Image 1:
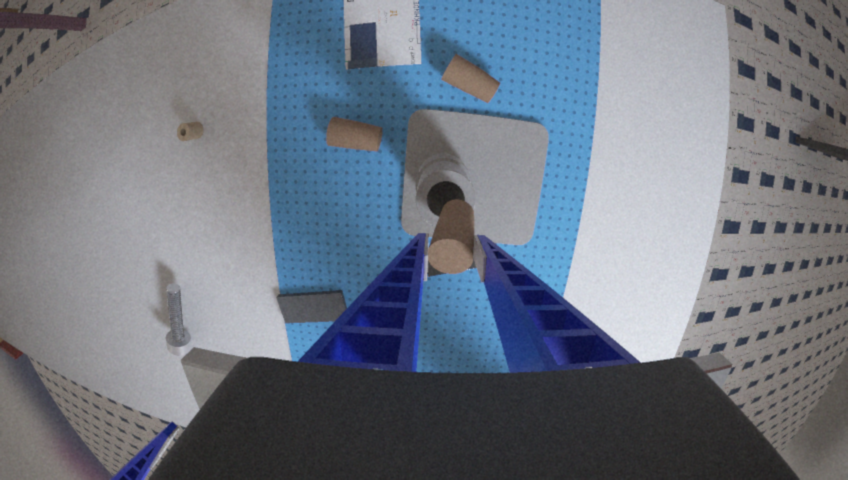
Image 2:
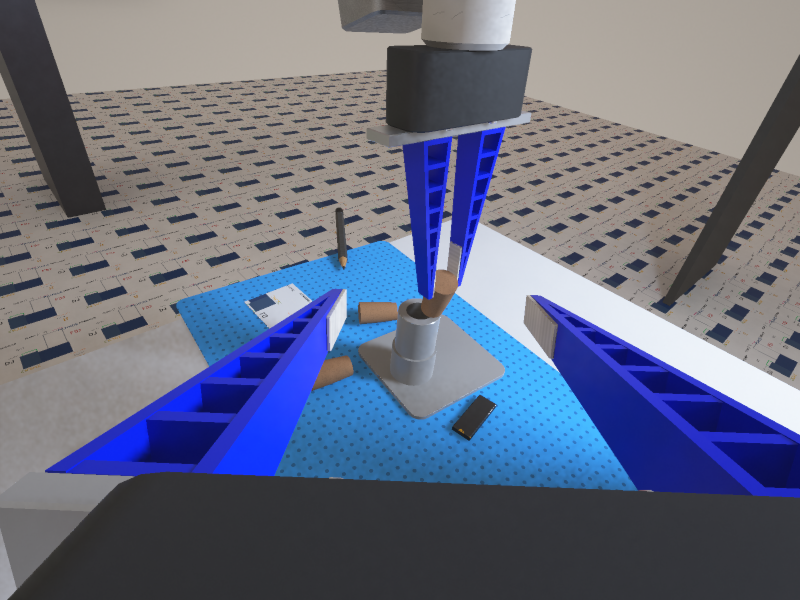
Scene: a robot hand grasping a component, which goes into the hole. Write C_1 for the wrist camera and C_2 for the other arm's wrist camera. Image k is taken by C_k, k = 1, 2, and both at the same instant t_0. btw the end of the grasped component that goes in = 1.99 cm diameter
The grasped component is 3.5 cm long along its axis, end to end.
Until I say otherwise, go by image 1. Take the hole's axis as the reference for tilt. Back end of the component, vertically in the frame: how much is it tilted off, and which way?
18.6°, down
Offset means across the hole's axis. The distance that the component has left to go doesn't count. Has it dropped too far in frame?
Yes
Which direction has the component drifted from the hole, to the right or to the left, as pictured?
It has drifted to the right.
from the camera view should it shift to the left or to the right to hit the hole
to the left
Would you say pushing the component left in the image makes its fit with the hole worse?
No
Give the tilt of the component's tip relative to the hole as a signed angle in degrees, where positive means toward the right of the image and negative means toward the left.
+8.8°
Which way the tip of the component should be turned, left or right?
It should be turned to the left.
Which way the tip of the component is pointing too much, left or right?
It points too much to the right.
